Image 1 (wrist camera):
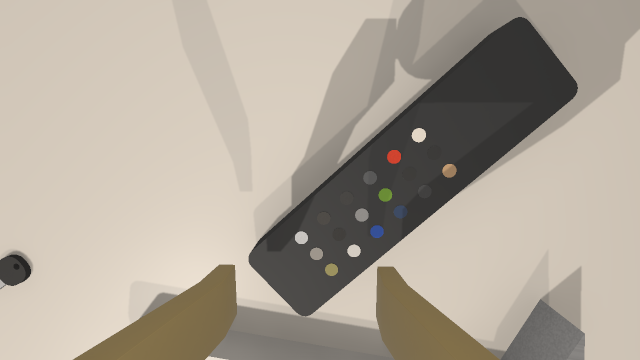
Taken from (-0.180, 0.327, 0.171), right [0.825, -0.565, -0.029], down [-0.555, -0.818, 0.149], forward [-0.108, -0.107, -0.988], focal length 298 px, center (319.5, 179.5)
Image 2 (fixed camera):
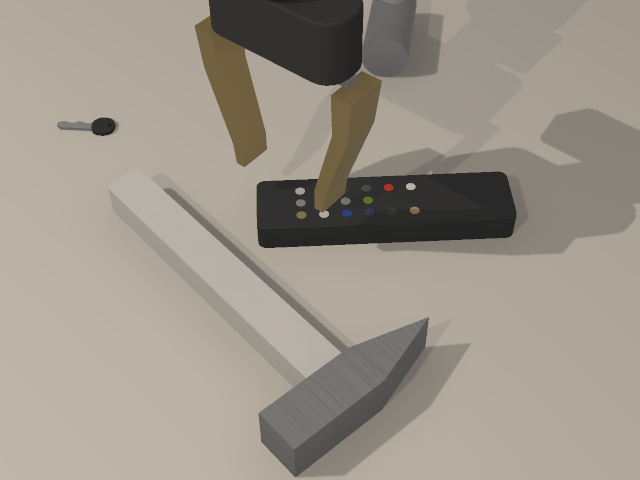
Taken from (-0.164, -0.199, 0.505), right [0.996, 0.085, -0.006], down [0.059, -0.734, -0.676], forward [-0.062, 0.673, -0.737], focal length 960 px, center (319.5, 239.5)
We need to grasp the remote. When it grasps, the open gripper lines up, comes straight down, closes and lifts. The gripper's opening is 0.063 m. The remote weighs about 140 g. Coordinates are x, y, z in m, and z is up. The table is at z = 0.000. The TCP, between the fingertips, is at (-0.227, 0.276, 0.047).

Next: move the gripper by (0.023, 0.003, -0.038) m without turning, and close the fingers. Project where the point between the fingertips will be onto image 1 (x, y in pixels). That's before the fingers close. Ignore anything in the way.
(341, 229)

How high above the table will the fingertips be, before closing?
0.008 m

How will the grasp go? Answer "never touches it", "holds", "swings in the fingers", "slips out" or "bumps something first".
bumps something first

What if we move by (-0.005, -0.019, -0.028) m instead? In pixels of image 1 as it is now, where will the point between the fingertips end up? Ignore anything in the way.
(322, 296)

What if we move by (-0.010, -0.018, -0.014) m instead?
(311, 314)

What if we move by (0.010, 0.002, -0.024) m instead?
(323, 254)
